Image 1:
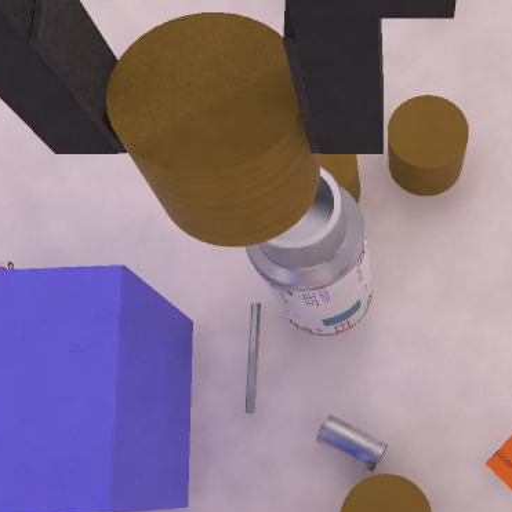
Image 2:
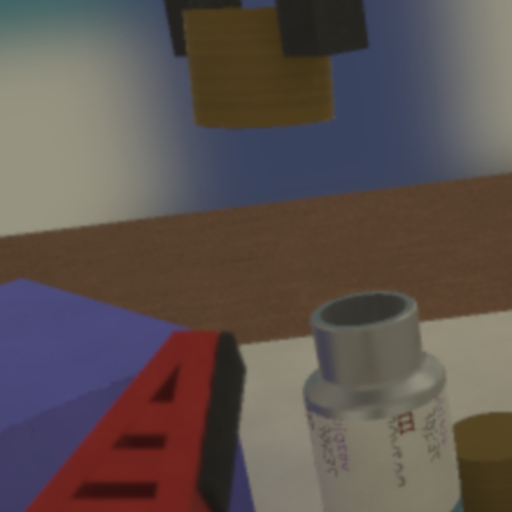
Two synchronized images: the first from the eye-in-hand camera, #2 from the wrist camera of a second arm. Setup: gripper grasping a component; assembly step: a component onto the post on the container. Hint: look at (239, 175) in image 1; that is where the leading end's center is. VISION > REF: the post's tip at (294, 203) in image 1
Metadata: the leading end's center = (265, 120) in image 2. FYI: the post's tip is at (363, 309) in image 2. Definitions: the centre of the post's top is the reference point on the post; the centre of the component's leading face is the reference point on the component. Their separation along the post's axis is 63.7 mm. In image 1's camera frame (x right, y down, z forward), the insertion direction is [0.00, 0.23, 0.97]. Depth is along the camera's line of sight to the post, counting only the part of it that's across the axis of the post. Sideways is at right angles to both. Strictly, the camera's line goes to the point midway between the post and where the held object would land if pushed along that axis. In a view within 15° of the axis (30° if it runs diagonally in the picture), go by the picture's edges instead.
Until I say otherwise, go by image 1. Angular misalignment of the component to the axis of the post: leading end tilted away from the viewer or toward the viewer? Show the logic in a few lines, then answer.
If it were straight, the component would be seen about 30° from end-on
It's seen about 35° from end-on
Its upper end leans 35 - 30 = 5° away from the viewer, so its leading end points toward the viewer
Final answer: Toward
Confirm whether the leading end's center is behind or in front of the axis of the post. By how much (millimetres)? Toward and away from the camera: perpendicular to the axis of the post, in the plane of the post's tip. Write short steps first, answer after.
Image 1: leading end at (239, 175), post at (294, 203)
Image 2: leading end at (265, 120), post at (363, 309)
Let g be the gap along the axis, d the offset away from image 1's camera, and s the offset to the right in image 1
s ≈ -10.8 mm
In image 1 it looks 10.2 mm out along the axis: 0.44 g + 0.89 d + 0.05 s = 10.2
In image 2 it looks 55.9 mm out along the axis: 0.94 g + 0.3 d - 0.16 s = 55.9
Solving: g = 63.9 mm, d = -19.5 mm
Final answer: 19.5 mm in front
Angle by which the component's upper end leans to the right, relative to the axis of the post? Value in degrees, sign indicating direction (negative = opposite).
3
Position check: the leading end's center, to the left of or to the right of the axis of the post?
Left
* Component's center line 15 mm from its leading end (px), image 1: (224, 136)
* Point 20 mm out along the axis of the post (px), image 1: (284, 176)
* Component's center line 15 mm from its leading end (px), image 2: (260, 65)
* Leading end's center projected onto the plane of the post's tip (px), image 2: (302, 332)
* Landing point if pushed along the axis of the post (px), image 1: (285, 265)
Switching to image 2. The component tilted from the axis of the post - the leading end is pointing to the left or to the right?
Left
